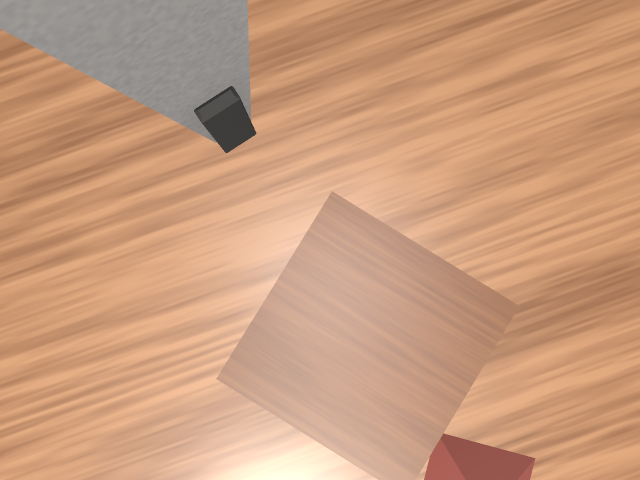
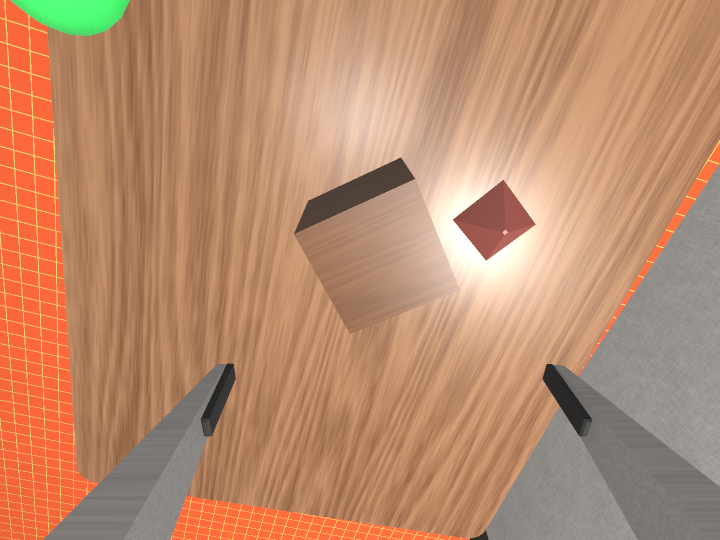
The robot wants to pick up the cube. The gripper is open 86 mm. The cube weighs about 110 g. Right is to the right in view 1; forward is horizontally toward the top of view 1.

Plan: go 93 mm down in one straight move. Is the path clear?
Yes
